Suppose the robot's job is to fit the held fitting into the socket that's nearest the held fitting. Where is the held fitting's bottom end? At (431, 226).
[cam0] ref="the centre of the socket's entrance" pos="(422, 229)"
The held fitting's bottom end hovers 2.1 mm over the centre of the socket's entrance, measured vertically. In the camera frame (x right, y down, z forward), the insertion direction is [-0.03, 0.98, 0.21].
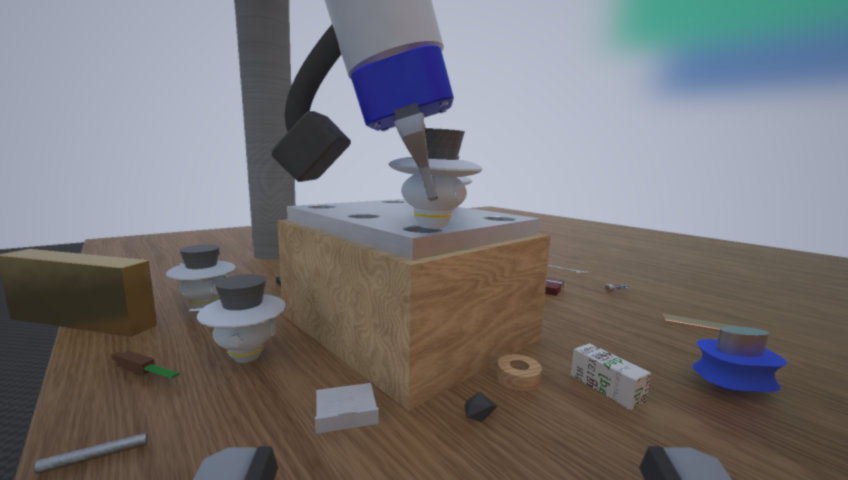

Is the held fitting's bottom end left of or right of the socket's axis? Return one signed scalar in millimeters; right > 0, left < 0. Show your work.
Tip at (431, 226), socket at (422, 229)
Gap along the axis ≈ 2.1 mm
Pushed straight in, it lands at (431, 229)
Its miss has a component of 9.1 px right
Scale that way ≈ 1.56 px/mm
Offset = 9.1 / 1.56 = 5.8 mm
=> 5.8
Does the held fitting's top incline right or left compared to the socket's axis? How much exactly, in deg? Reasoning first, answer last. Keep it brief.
Tip at (431, 226)
50 mm back along its center line: (436, 145)
If it were straight, that would be at (434, 145)
The difference has a component of 2.3 px right
At about 1.63 px/mm, that's 2.3 / 1.63 = 1.4 mm
Its top leans asin(1.4 / 50) = 2° that way, so its tip points left
=> right, 2°
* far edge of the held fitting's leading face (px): (431, 223)
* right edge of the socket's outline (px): (442, 229)
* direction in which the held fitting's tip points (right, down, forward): [-0.05, 0.97, 0.23]
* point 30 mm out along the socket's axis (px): (423, 181)
